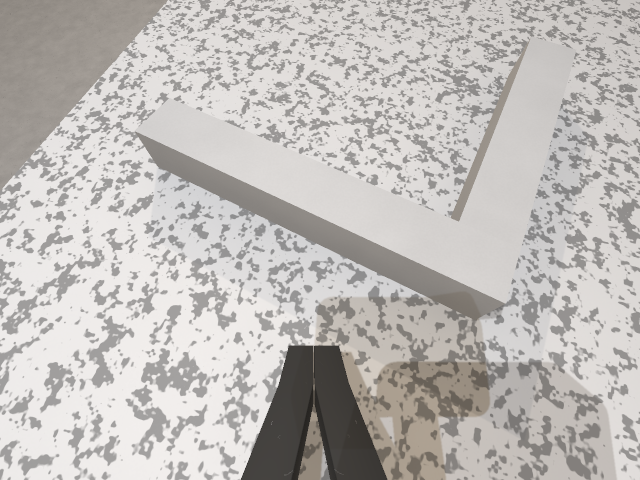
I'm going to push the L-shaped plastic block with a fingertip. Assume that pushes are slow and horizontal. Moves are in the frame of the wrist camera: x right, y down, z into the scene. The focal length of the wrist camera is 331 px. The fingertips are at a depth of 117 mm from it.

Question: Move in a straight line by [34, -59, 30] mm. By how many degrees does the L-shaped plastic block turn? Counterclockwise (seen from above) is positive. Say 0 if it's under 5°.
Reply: 0

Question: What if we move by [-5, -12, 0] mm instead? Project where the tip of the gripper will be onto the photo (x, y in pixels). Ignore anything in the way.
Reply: [299, 322]
